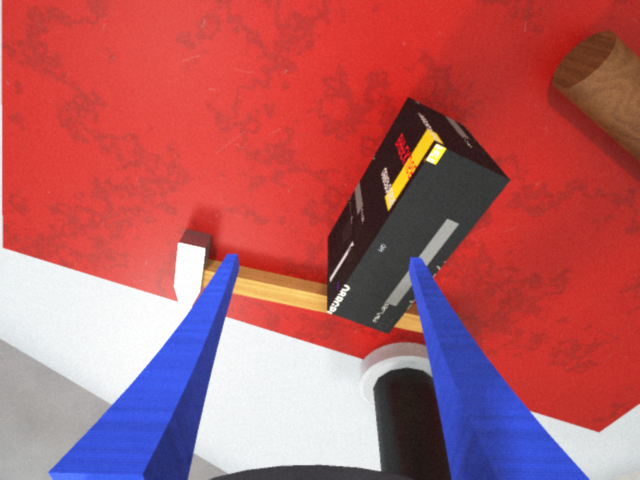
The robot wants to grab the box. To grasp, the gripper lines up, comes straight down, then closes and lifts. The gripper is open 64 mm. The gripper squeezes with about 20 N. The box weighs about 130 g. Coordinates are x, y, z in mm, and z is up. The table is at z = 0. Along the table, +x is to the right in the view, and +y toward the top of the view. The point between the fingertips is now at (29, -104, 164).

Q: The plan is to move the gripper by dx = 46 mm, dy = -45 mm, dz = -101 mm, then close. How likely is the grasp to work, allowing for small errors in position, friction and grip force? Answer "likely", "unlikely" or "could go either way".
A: could go either way
